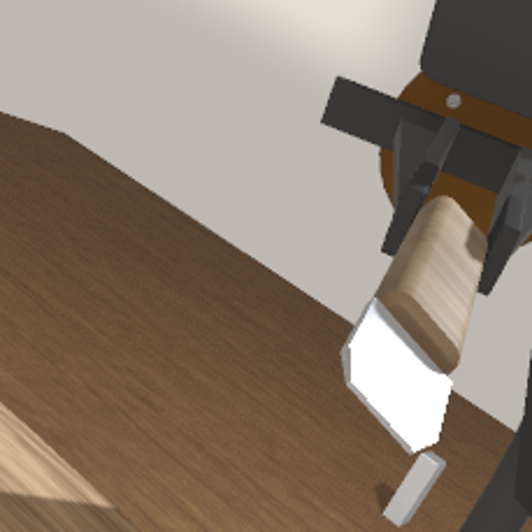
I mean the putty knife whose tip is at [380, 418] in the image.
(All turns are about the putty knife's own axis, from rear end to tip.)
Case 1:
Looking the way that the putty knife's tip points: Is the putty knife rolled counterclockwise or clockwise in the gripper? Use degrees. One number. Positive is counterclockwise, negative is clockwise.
27

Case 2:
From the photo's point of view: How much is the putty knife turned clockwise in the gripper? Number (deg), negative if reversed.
27
